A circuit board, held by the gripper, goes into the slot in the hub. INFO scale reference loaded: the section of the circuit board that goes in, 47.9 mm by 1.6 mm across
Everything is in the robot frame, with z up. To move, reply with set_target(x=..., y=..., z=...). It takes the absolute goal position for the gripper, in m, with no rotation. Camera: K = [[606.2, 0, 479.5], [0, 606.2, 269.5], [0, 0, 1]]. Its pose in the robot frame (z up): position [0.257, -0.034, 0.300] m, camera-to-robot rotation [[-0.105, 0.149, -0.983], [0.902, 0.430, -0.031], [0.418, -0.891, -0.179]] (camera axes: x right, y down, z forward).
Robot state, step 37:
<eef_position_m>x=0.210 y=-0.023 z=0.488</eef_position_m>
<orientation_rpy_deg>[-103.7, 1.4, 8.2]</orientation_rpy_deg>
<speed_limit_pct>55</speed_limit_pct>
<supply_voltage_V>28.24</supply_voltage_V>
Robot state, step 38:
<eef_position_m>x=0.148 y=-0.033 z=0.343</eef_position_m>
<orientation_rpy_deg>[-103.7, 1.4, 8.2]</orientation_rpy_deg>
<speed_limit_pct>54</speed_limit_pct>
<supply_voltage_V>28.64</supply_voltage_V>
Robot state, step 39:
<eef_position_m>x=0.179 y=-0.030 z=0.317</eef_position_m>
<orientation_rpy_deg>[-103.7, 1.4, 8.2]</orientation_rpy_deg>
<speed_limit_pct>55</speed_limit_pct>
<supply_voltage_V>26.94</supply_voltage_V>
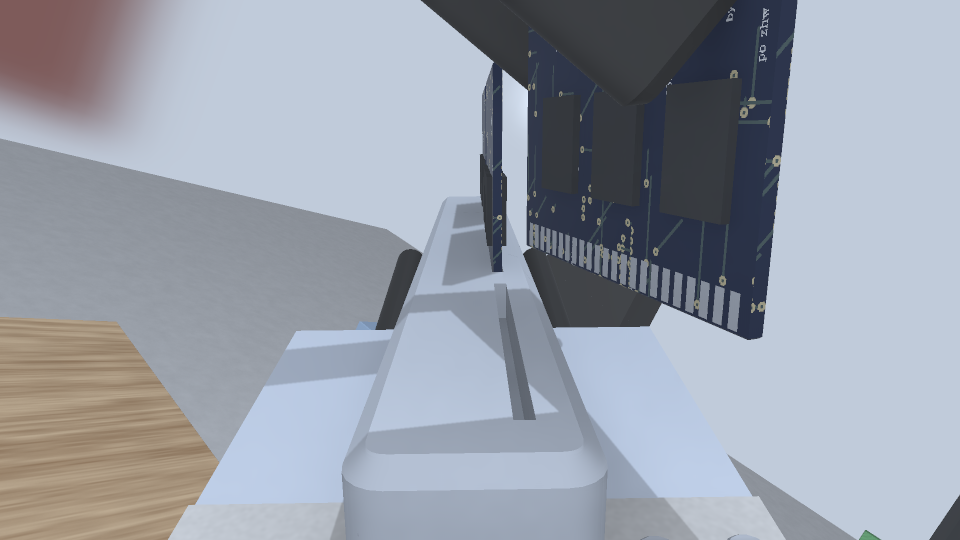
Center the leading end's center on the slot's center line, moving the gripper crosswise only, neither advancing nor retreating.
set_target(x=0.180, y=-0.041, z=0.312)
